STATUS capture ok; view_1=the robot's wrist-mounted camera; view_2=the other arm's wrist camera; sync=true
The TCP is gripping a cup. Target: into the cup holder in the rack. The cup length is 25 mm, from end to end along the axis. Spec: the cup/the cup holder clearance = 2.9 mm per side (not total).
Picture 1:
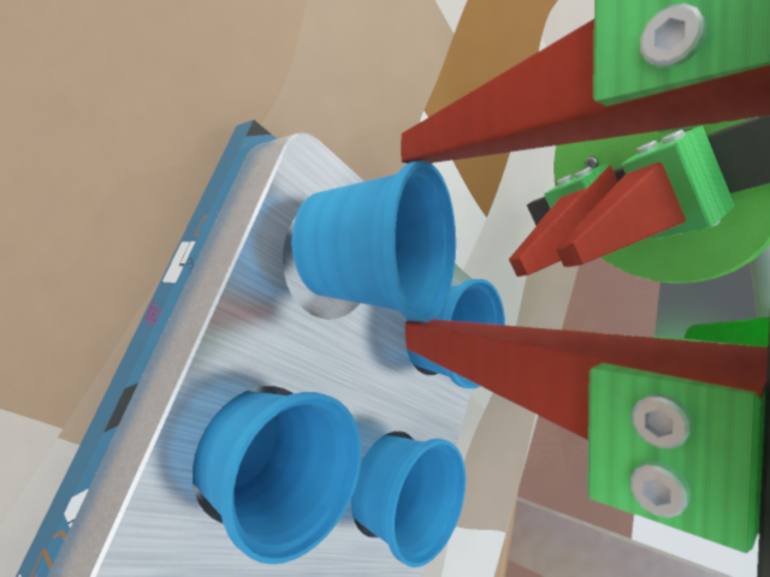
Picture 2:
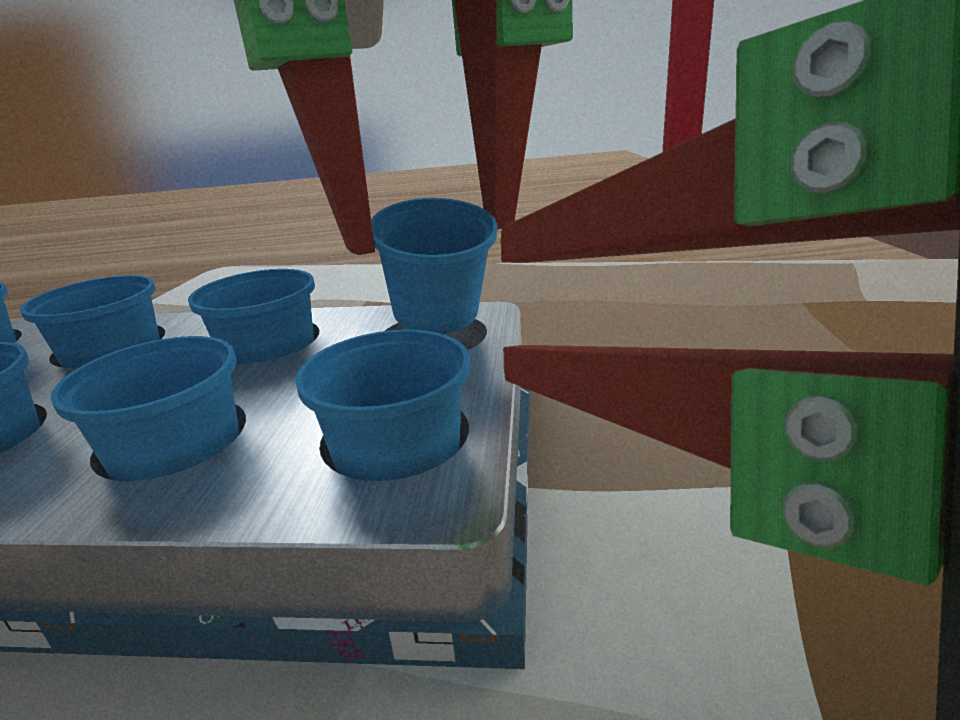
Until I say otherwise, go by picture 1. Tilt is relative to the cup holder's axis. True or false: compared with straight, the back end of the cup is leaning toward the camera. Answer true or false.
false
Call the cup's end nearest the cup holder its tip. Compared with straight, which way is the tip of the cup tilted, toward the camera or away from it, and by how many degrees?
Toward the camera, 14°
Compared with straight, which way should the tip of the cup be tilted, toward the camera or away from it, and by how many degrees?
Away from the camera, 14°
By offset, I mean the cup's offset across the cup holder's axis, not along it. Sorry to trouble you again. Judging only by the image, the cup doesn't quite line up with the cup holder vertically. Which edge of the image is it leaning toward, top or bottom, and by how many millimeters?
Top, 3 mm
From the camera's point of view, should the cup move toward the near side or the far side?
Toward the far side.
